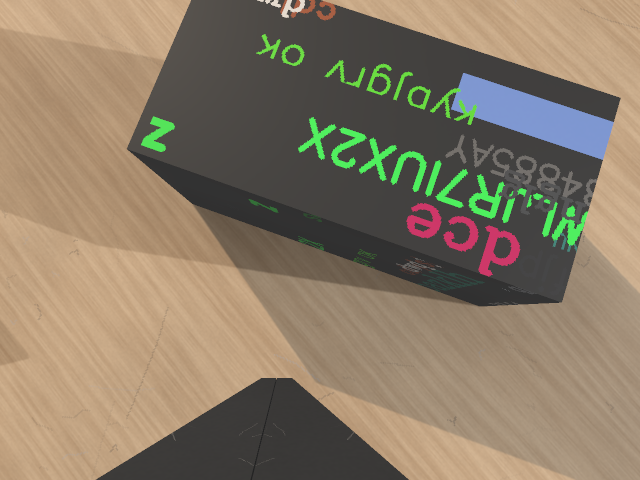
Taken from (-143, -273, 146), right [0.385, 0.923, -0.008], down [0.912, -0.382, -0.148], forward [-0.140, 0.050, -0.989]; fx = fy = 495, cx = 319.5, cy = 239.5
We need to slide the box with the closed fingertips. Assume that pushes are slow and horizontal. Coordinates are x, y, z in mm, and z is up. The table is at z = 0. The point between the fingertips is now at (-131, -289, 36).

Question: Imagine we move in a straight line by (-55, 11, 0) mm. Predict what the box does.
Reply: It slides, and turns clockwise by about 20° (seen from above).

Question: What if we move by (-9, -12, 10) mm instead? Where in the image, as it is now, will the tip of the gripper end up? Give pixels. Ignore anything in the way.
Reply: (201, 387)

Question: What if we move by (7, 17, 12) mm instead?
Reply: (369, 405)
